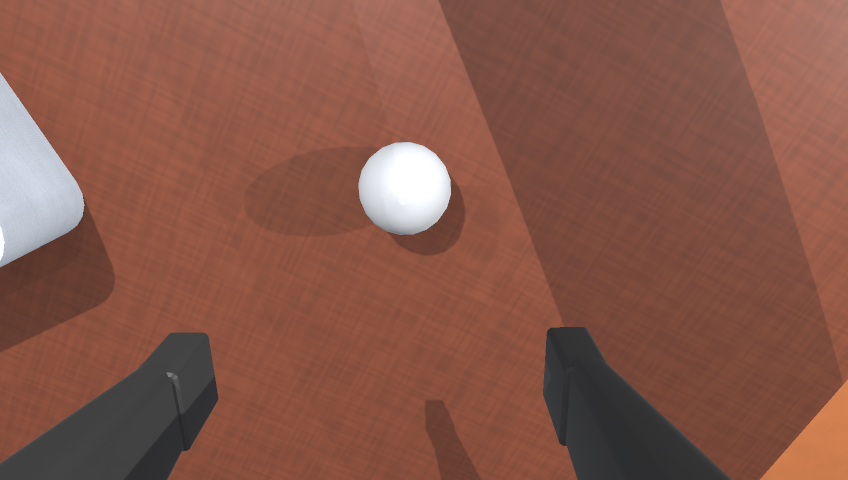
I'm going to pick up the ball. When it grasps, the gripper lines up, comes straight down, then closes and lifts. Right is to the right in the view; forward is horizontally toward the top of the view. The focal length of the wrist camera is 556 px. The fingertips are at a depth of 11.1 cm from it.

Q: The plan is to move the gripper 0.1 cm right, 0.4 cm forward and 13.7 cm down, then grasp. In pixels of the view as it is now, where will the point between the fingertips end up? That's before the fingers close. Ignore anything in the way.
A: (405, 185)

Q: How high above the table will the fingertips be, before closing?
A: 1.8 cm

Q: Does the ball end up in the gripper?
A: Yes.
